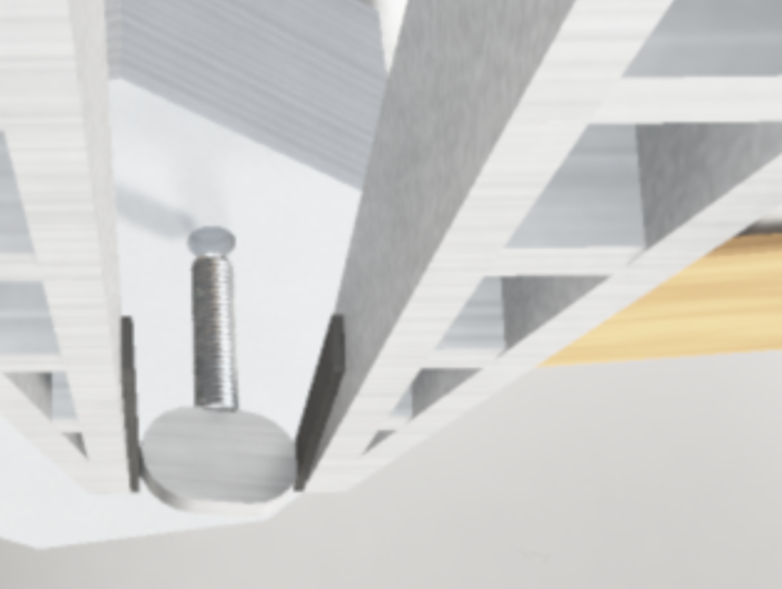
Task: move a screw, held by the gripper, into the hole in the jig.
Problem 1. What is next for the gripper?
It's lined up and straight, so slide it straight in.
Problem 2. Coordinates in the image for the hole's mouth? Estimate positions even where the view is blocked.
[211, 243]
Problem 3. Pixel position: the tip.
[212, 266]
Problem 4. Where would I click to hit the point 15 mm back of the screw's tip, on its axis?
[216, 401]
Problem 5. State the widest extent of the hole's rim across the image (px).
50
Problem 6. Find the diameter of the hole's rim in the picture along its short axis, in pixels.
34
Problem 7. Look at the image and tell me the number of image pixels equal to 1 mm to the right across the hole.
10.9
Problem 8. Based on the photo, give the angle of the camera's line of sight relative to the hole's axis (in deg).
48
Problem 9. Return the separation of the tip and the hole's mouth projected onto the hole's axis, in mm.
2.8
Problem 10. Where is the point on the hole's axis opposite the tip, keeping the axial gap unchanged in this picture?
[212, 266]
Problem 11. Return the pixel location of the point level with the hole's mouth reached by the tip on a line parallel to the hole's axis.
[211, 242]
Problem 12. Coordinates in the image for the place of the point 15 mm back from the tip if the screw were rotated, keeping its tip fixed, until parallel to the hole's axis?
[216, 401]
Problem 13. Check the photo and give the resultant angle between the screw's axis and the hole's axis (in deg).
0
